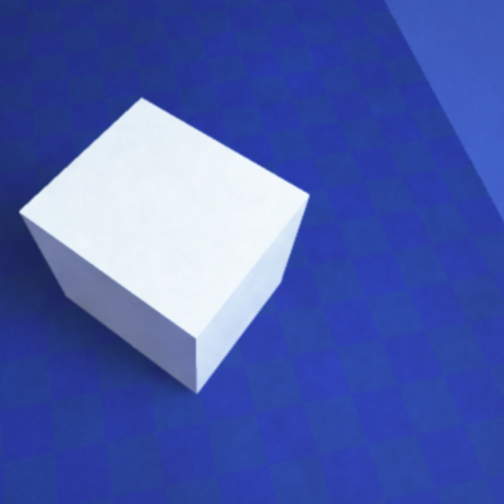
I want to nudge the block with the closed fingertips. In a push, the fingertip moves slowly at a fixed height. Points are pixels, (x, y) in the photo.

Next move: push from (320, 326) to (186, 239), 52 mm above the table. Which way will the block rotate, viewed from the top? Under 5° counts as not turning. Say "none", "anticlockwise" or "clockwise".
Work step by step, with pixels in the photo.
In the photo, it goes mostly left.
The center of mass is at (170, 252). Projected to the push's height, it's at (167, 223).
The push's line passes through the center of mass.
Pushing left, through the center of mass, slides it with almost no turn.
Answer: none
